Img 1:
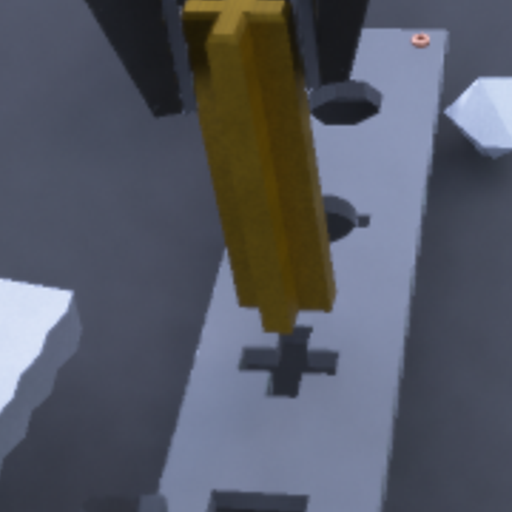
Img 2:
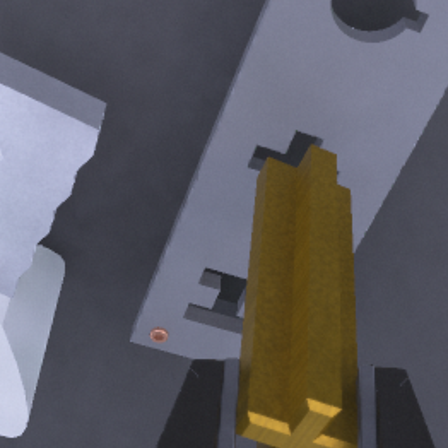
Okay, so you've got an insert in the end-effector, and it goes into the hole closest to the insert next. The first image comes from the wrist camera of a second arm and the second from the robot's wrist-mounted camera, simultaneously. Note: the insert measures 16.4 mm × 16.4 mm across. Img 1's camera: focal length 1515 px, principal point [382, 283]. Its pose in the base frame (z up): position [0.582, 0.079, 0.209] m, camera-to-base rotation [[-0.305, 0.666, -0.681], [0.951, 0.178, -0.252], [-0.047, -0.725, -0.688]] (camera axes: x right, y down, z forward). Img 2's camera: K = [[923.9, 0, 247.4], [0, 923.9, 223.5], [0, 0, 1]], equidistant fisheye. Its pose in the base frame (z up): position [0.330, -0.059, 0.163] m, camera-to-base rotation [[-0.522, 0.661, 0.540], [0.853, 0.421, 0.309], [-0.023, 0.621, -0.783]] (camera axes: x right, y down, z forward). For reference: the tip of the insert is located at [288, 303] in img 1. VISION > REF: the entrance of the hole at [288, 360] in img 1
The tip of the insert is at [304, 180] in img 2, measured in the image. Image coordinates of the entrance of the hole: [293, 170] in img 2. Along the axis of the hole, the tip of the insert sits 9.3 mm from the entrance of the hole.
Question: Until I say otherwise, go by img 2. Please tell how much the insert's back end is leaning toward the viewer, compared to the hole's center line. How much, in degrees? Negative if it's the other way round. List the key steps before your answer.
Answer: Tip at [304, 180]
50 mm back along its center line: [298, 385]
If it were straight, that would be at [312, 388]
The difference has a component of 3.8 px toward the viewer
At about 4.7 px/mm, that's 3.8 / 4.7 = 0.8 mm
Its back end leans asin(0.8 / 50) = 1° that way, so its tip points away from the viewer
=> 1

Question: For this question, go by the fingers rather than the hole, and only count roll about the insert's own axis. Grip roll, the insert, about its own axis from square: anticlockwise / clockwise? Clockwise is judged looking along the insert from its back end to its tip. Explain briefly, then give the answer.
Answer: Across its tip, its midline runs from [267, 166] to [339, 194]
Square in the fingers, that would run from [264, 178] to [343, 182]
So it's rolled about 22° clockwise
=> Clockwise

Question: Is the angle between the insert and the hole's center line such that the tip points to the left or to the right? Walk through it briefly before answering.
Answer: Tip at [304, 180]
50 mm back along its center line: [298, 385]
If it were straight, that would be at [312, 388]
The difference has a component of 13.7 px to the left
At about 7.13 px/mm, that's 13.7 / 7.13 = 1.9 mm
Its back end leans asin(1.9 / 50) = 2° that way, so its tip points to the right
=> Right

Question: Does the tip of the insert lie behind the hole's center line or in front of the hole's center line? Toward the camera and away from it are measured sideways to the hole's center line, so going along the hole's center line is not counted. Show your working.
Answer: Img 2: tip at [304, 180], hole at [293, 170]
Img 1: tip at [288, 303], hole at [288, 360]
Let g be the gap along the axis, d the offset away from img 2's camera, and s the offset to the right in img 2
s ≈ 1.9 mm
In img 2 it looks 1.9 mm out along the axis: 0.58 g + 0.82 d - 0.01 s = 1.9
In img 1 it looks 9.7 mm out along the axis: 0.69 g - 0.71 d + 0.12 s = 9.7
Solving: g = 9.3 mm, d = -4.3 mm
=> In front

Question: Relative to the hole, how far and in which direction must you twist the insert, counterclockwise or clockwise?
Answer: Twist it 3° counterclockwise.

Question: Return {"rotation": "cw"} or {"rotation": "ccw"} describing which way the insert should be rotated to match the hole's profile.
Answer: {"rotation": "ccw"}
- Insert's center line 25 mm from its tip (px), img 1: [268, 193]
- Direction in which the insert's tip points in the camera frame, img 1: [0.09, 0.73, 0.68]
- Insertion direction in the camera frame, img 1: [0.05, 0.72, 0.69]
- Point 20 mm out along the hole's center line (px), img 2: [295, 236]
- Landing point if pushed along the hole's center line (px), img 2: [302, 151]
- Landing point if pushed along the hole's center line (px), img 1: [293, 341]
